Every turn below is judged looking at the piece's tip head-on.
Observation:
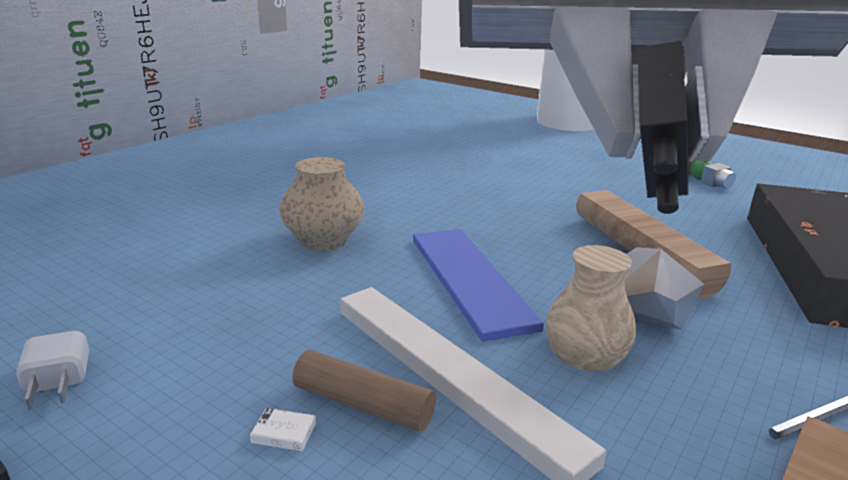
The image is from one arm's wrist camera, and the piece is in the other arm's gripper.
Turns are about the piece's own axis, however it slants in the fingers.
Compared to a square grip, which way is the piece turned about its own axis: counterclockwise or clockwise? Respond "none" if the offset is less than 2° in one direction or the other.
Counterclockwise
